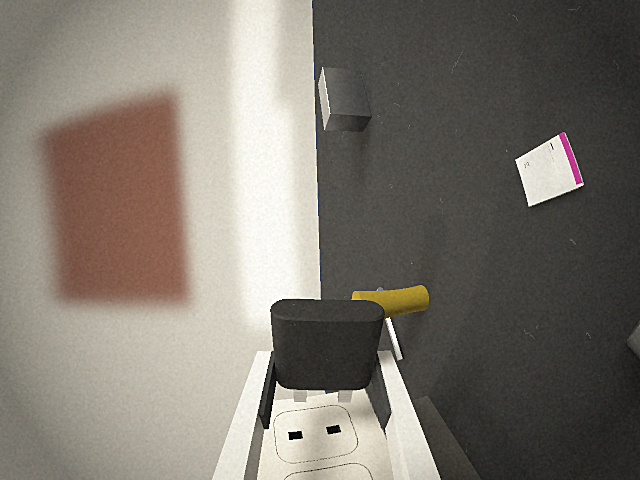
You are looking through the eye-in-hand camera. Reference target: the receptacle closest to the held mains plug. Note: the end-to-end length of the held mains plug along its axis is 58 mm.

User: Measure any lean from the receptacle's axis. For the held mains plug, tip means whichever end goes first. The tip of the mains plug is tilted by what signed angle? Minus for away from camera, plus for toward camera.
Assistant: +2°
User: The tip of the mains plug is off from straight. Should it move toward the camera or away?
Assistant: away
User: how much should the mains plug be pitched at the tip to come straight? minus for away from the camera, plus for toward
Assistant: -2°
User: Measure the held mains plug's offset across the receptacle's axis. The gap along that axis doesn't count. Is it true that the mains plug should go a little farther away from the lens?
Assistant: No
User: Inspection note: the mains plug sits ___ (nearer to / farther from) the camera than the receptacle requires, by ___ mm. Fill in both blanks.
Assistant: Farther from, 5.4 mm
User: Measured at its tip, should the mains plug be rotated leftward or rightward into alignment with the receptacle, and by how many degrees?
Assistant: Rightward, 2°
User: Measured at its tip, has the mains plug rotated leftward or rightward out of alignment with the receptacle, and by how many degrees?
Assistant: Leftward, 2°
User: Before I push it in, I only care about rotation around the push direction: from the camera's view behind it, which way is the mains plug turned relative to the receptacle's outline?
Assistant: Clockwise
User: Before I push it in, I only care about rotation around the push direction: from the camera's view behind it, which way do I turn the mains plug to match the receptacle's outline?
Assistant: Counterclockwise
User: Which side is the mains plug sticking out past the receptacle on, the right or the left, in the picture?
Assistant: right
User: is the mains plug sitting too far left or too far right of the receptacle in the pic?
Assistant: too far right
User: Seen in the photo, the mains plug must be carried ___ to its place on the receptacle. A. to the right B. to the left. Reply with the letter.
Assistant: B
